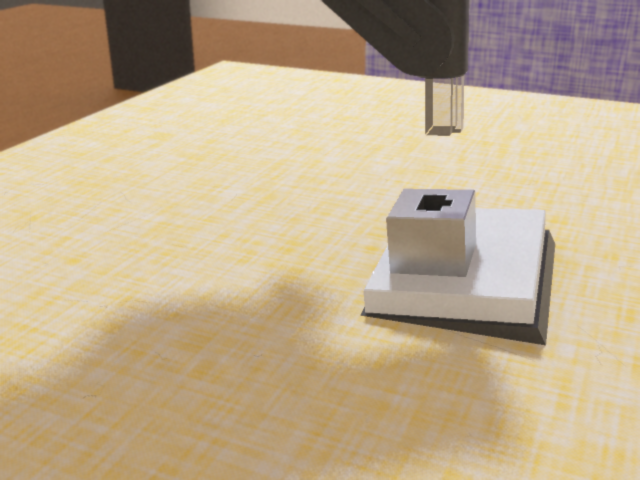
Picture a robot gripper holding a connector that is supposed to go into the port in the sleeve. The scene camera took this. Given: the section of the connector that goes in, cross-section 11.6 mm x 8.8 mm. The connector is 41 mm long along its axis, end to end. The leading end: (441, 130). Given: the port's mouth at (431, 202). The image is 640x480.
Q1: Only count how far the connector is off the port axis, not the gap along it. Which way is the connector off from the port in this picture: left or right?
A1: right
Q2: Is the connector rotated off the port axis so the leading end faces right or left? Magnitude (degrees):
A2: 2.3 deg left
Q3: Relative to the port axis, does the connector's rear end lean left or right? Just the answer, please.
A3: Right
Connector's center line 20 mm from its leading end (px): (441, 54)
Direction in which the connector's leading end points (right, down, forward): [0.06, 0.93, 0.36]
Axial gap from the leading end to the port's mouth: 20 mm
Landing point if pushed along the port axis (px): (444, 201)
